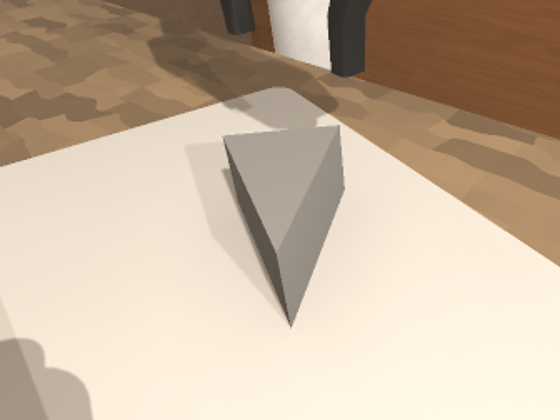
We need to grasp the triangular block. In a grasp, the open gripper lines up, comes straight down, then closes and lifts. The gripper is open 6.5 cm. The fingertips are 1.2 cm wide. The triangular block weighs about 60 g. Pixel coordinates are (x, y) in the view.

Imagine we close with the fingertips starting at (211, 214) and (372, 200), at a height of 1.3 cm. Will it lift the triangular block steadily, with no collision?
Yes.
